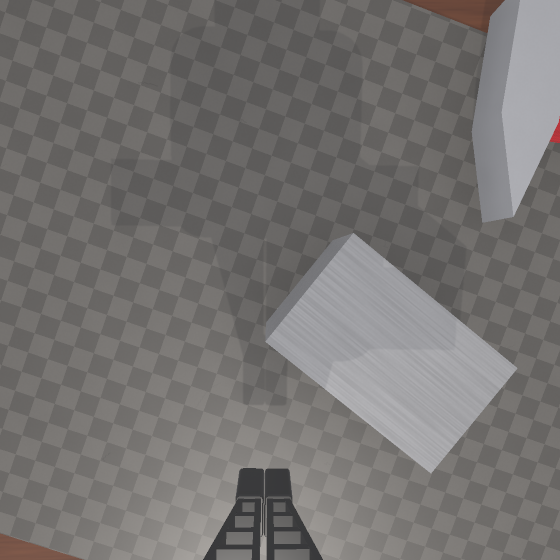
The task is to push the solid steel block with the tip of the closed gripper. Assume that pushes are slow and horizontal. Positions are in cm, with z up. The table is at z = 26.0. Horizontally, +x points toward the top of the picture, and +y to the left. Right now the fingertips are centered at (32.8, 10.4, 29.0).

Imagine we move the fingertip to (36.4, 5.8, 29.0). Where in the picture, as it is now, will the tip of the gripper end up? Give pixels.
(381, 393)

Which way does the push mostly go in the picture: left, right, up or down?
right

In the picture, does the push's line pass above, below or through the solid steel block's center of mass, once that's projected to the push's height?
Below it

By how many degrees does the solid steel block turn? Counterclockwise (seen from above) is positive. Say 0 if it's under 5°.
22
